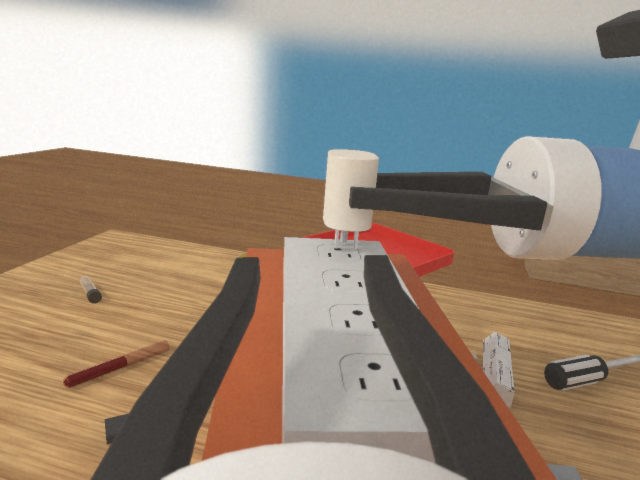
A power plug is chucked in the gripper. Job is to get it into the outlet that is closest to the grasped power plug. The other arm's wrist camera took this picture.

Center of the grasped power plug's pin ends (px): (344, 244)
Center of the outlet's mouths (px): (338, 252)
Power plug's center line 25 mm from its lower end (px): (347, 208)
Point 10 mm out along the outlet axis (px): (340, 237)
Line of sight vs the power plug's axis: 71°
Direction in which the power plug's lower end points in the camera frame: [-0.07, 0.94, 0.33]
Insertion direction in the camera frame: [-0.07, 0.94, 0.33]
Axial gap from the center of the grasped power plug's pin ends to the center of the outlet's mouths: 2 mm
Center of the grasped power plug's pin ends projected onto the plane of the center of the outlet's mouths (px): (344, 247)

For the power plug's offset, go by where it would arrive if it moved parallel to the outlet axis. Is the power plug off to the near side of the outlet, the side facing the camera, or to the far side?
far

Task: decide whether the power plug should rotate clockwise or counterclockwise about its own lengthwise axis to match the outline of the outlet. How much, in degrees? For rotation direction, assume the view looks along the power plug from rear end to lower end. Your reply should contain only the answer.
0°
